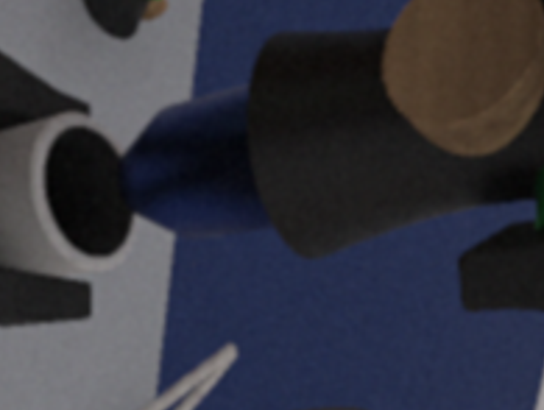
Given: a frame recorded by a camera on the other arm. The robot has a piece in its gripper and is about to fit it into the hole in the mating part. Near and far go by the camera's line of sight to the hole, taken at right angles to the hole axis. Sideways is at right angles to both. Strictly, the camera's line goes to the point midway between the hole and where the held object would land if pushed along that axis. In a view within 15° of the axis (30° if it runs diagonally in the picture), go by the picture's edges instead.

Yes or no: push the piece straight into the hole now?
Yes. It's lined up and straight, so push it straight in.

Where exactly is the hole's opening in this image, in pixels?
(92, 192)

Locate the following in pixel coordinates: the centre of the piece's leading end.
(139, 183)

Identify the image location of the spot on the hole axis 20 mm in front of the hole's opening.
(240, 162)

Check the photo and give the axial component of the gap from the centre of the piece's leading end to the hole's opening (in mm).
7 mm

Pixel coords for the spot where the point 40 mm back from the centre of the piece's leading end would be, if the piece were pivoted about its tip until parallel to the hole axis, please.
(524, 104)

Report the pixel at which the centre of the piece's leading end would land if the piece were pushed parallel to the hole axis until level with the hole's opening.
(92, 192)
